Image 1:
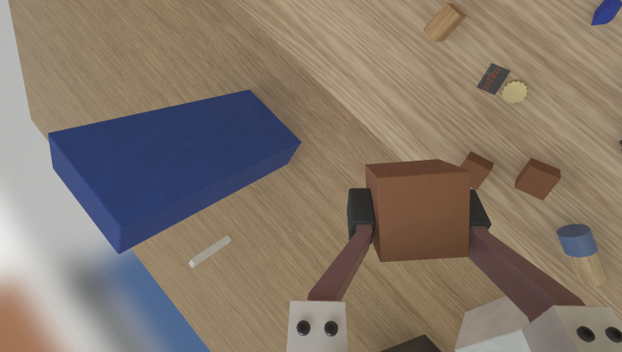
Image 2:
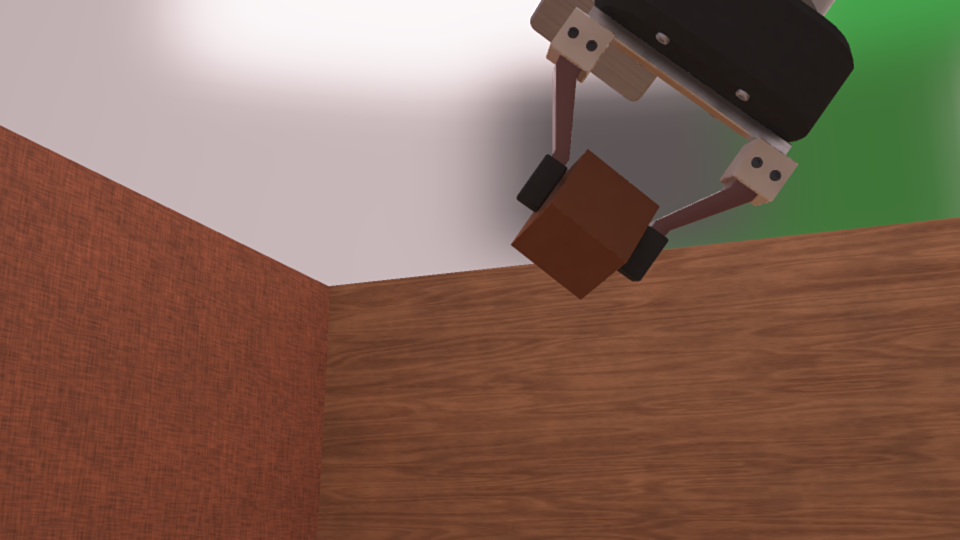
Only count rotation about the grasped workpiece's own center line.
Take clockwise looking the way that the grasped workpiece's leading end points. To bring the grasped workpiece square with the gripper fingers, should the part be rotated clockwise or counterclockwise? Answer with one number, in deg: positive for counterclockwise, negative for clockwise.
-5
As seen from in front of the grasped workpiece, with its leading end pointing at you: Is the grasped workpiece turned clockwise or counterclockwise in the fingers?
clockwise
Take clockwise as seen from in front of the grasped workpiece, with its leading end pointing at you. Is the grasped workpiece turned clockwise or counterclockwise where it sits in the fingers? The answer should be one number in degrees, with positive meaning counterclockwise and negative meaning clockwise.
-5
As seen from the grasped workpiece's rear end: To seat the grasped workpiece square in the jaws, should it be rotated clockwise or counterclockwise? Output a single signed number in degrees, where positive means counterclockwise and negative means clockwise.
-5
